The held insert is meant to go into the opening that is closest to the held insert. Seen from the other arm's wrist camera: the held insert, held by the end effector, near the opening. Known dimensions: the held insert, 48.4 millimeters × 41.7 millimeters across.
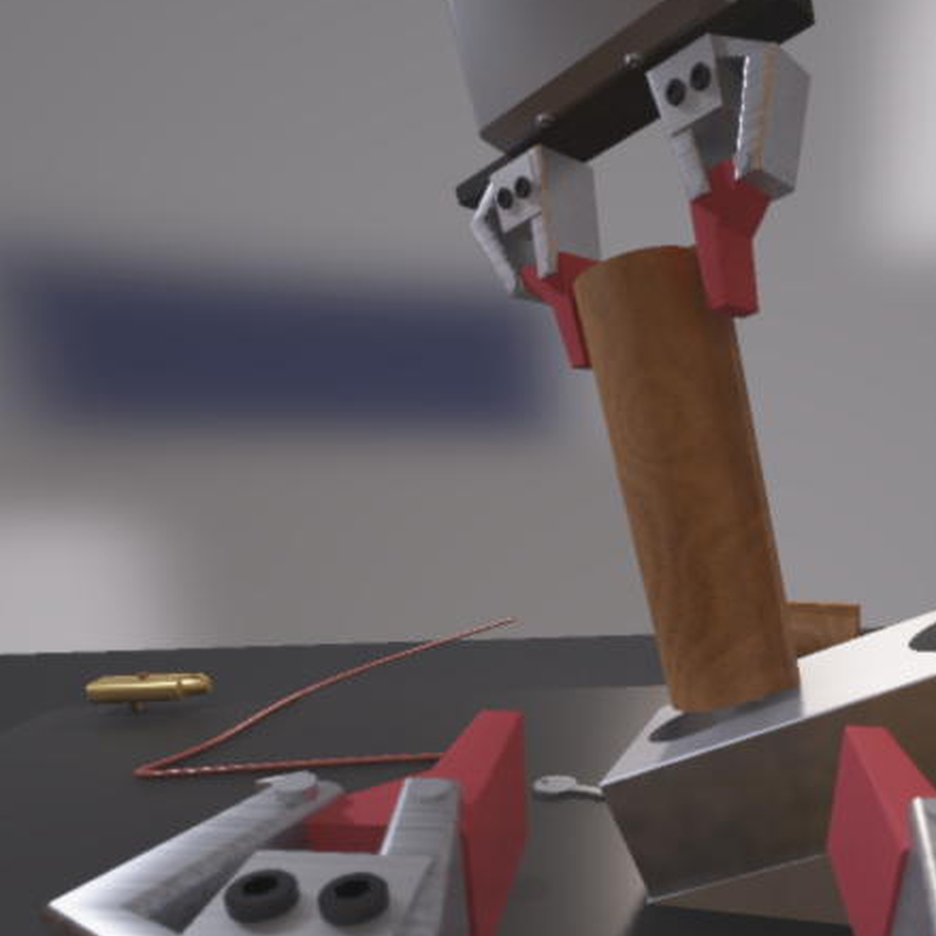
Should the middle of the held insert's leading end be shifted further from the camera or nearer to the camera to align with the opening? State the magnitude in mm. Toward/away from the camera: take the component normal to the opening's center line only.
Unclear from this view: somewhere between 9 mm nearer and 7 mm further. A closer look or another angle would help.
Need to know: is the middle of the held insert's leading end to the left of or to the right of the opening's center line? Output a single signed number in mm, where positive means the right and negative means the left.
12
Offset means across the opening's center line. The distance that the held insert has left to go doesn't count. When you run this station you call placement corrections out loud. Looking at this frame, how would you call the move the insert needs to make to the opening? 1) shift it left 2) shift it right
1
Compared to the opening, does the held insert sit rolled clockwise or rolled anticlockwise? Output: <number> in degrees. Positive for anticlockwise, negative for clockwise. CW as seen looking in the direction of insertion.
-9
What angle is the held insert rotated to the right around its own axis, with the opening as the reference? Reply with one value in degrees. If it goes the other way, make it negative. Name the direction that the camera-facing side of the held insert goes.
-9
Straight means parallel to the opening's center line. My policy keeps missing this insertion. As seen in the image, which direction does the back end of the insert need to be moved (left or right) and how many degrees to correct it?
Left, 10 degrees
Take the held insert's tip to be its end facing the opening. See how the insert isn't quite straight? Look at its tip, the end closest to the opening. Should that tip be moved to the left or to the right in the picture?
Right
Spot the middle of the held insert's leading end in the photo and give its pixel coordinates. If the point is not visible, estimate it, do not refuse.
(726, 694)
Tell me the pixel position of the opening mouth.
(701, 717)
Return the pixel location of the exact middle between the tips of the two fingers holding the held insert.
(662, 341)
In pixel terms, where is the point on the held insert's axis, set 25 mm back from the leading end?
(712, 628)
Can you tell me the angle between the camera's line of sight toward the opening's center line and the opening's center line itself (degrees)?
78
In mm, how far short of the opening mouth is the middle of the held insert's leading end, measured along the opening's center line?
5 mm
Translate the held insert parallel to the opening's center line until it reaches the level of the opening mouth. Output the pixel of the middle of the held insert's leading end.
(731, 706)
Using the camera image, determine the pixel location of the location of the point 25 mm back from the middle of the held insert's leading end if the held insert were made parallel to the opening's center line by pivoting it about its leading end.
(701, 632)
